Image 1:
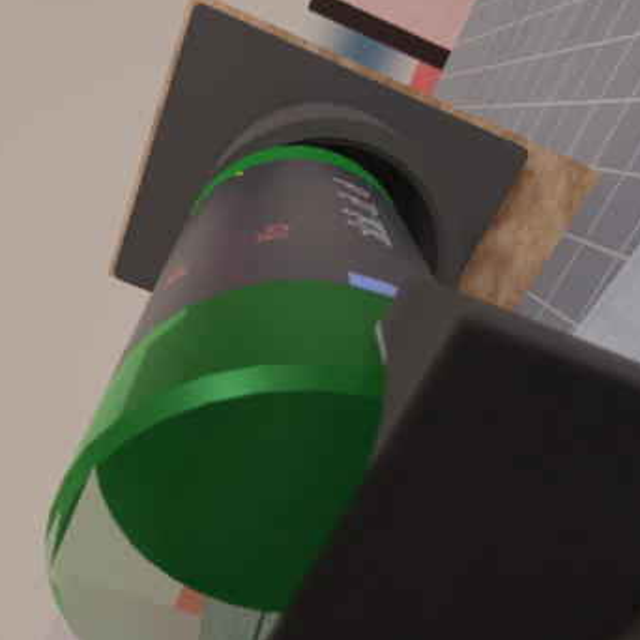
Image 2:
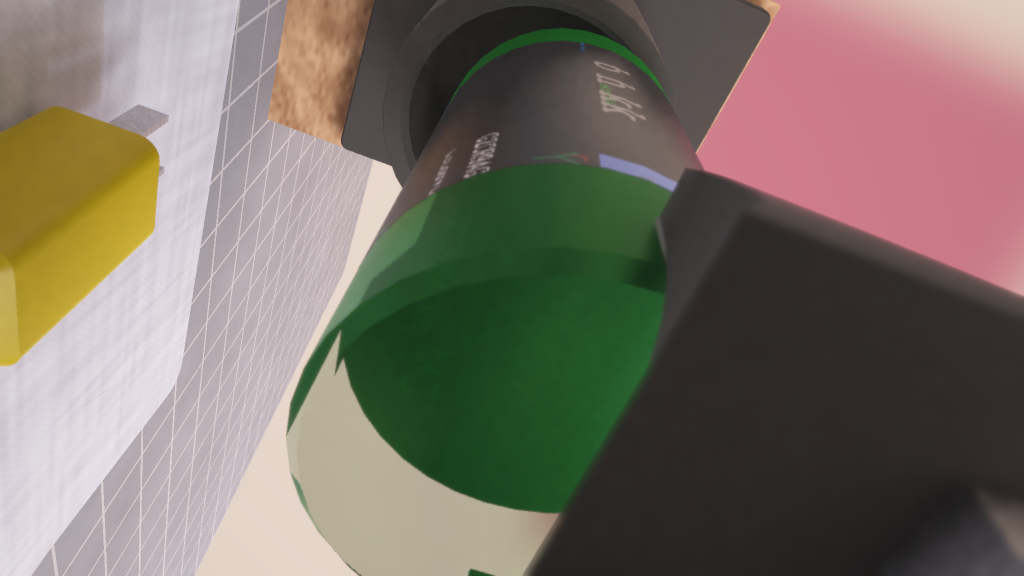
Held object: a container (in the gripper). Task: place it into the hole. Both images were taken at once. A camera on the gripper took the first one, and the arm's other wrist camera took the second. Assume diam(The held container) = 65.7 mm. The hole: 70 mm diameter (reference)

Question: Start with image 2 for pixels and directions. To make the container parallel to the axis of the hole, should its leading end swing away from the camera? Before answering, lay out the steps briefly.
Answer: Leading end at (558, 147)
50 mm back along its center line: (556, 220)
If it were straight, that would be at (556, 231)
The difference has a component of 10.4 px towards the camera
At about 3.95 px/mm, that's 10.4 / 3.95 = 2.6 mm
Its tail end leans asin(2.6 / 50) = 3° that way, so its leading end points away from the camera
Answer: No
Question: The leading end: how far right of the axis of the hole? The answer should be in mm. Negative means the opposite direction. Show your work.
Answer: Leading end at (558, 147), hole at (527, 136)
Gap along the axis ≈ 1.8 mm
Pushed straight in, it lands at (558, 145)
Its miss has a component of 31.0 px right
Scale that way ≈ 3.46 px/mm
Offset = 31.0 / 3.46 = 9.0 mm
Answer: 9.0
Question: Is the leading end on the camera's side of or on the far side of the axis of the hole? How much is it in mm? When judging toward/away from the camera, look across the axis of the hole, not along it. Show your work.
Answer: Image 2: leading end at (558, 147), hole at (527, 136)
Image 1: leading end at (291, 260), hole at (320, 267)
Let g be the gap along the axis, d the offset away from image 2's camera, and s the offset to the right in image 2
s ≈ 9.0 mm
In image 2 it looks 2.0 mm out along the axis: 0.36 g + 0.93 d - 0.06 s = 2.0
In image 1 it looks -3.7 mm out along the axis: 0.29 g - 0.92 d - 0.25 s = -3.7
Solving: g = 1.6 mm, d = 2.1 mm
Answer: Far side, 2.1 mm
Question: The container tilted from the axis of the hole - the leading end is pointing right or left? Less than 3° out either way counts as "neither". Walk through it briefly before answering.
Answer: Leading end at (558, 147)
50 mm back along its center line: (556, 220)
If it were straight, that would be at (556, 231)
The difference has a component of 0.9 px left
At about 4.46 px/mm, that's 0.9 / 4.46 = 0.2 mm
Its tail end leans asin(0.2 / 50) = 0° that way
Answer: neither
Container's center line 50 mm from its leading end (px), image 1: (293, 331)
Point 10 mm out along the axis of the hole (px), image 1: (322, 277)
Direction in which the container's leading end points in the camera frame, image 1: [0.06, -0.51, 0.86]
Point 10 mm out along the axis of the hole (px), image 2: (526, 149)
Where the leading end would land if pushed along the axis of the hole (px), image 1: (291, 258)
